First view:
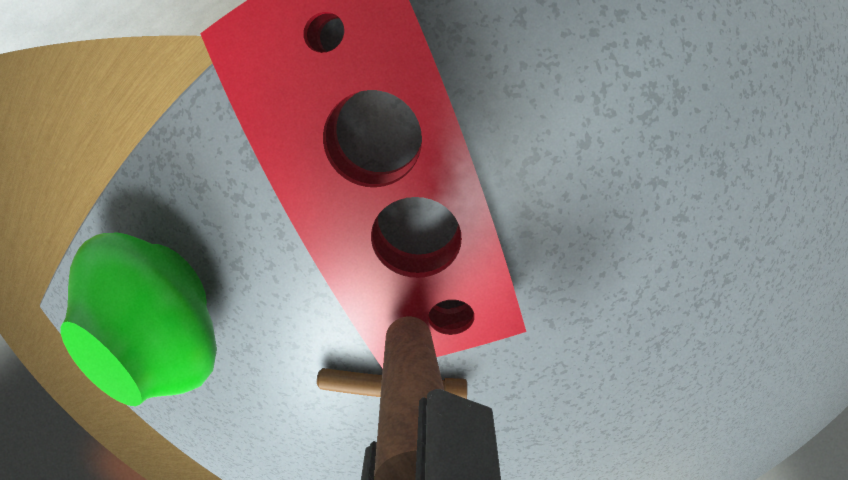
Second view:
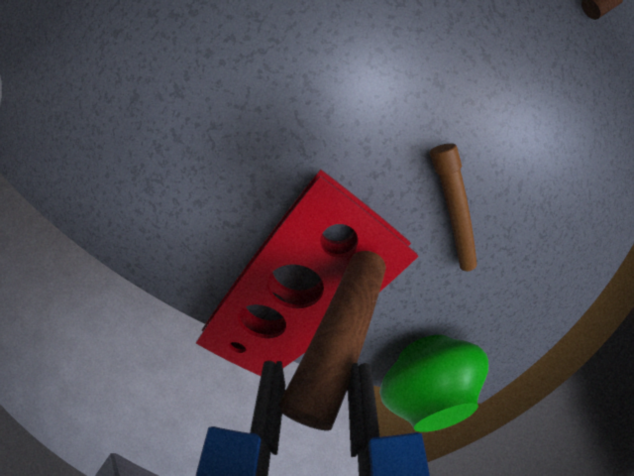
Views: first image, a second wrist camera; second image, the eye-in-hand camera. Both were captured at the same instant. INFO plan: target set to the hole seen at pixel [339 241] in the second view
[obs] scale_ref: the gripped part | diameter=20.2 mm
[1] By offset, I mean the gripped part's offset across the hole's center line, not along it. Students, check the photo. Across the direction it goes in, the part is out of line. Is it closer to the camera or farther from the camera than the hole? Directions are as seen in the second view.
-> Farther
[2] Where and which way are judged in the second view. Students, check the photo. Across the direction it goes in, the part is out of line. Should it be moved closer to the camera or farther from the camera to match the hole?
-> Closer
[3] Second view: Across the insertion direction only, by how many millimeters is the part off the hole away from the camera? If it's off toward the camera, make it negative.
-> +16 mm
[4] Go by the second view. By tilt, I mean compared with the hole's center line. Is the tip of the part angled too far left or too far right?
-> Too far right
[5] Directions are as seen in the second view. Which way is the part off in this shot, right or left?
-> It's off to the right.
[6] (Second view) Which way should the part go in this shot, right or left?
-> It should go left.
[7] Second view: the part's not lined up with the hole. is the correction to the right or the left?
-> to the left
